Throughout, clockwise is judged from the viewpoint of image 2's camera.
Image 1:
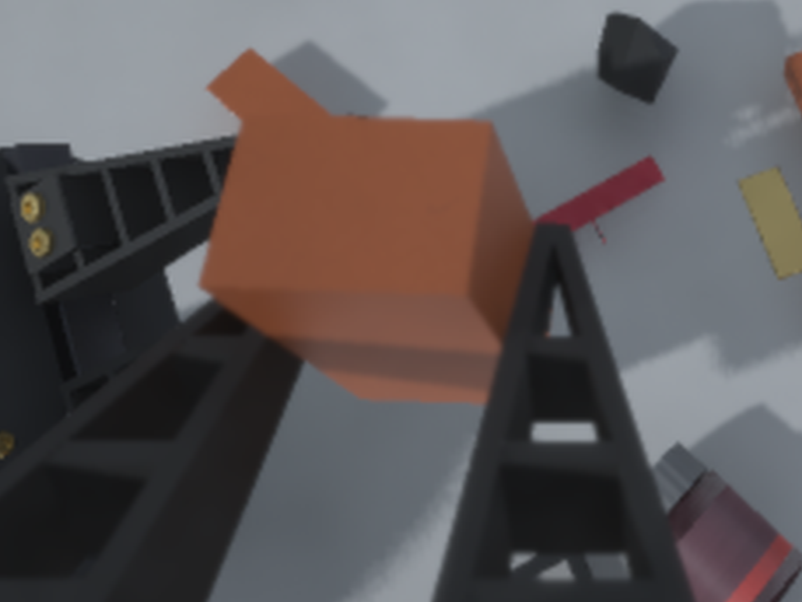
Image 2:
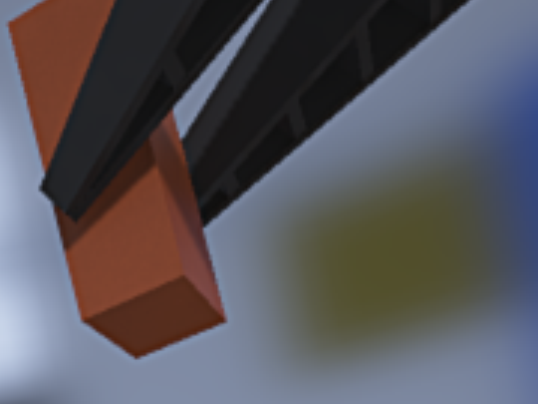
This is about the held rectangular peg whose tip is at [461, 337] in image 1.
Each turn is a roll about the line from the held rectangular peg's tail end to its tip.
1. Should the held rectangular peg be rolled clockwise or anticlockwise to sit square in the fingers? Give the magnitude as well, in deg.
Clockwise, 2°
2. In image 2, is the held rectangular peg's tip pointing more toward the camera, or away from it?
Toward
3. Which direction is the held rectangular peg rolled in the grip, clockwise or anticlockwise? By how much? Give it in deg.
Anticlockwise, 2°
